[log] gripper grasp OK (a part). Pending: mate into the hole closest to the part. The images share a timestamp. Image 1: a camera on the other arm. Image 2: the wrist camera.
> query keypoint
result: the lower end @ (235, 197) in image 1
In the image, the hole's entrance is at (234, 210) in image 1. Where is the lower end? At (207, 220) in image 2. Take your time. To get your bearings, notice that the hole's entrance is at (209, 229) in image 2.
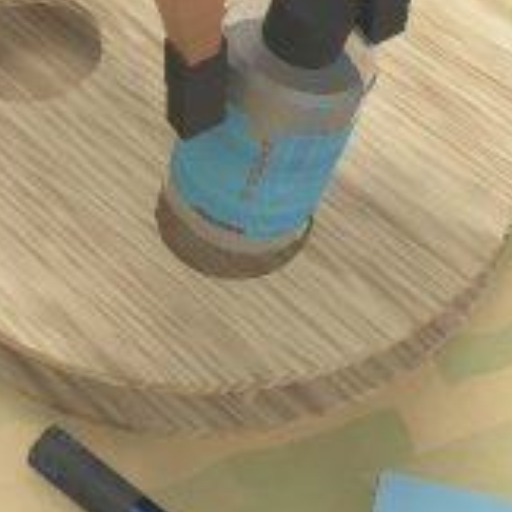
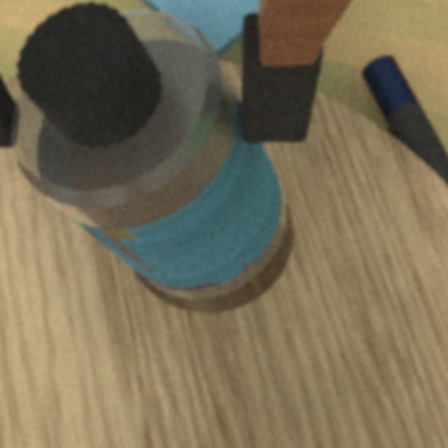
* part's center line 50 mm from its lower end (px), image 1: (297, 48)
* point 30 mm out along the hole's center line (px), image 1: (239, 137)
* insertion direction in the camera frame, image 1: [-0.07, 0.66, 0.75]
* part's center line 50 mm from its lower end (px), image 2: (114, 104)
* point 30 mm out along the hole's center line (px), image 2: (204, 172)
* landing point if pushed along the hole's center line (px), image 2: (208, 229)
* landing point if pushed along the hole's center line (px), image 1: (235, 209)
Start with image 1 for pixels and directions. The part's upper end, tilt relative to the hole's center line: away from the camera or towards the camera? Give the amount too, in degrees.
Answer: away, 8°
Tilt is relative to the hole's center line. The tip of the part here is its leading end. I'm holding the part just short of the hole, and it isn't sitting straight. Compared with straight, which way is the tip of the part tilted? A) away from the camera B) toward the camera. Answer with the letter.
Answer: B
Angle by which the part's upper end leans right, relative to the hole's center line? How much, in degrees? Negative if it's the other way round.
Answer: 13
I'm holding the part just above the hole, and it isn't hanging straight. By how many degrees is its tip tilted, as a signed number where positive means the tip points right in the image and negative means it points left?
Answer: -13°
